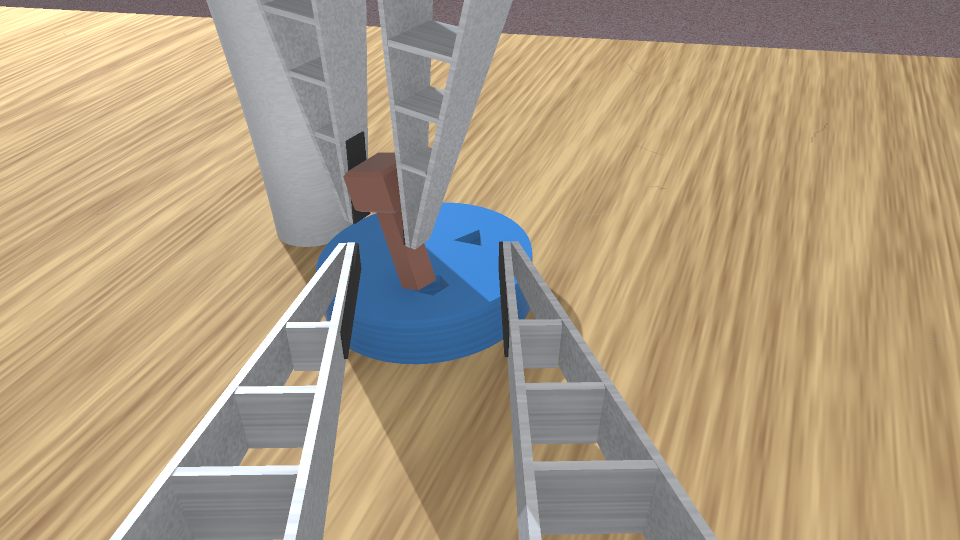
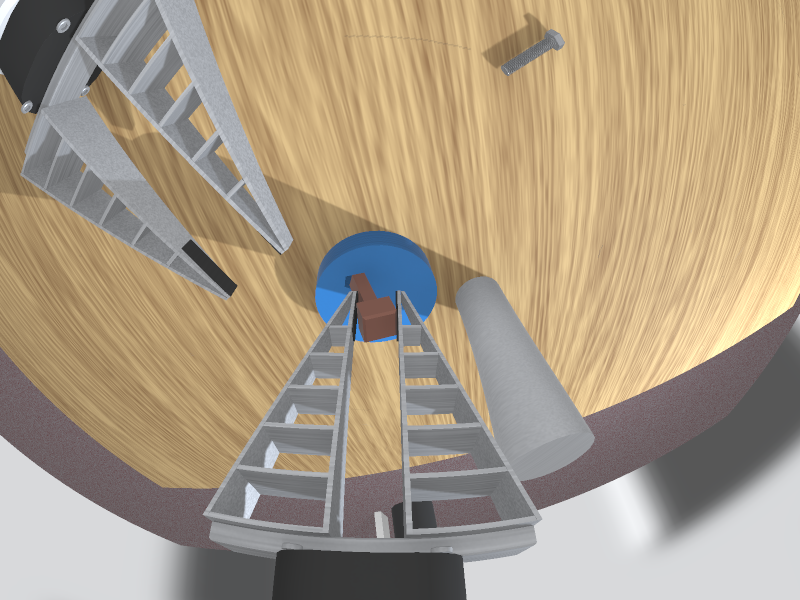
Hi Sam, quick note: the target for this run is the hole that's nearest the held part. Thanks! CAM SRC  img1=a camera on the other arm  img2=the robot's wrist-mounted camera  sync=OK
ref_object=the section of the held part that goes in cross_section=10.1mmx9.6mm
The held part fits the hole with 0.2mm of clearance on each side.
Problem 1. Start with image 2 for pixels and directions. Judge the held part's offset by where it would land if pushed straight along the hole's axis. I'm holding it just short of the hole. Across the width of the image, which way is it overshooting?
To the right.
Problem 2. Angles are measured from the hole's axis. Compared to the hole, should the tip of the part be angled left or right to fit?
Right.
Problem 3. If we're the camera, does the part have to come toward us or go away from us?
away from us
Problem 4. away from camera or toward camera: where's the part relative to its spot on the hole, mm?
toward camera, 1.6 mm
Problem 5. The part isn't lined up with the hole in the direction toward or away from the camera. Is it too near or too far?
Too near
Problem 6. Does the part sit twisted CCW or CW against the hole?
It sits twisted 8.6° CW.
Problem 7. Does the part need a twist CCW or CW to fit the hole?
It needs an 8.6° twist CCW.
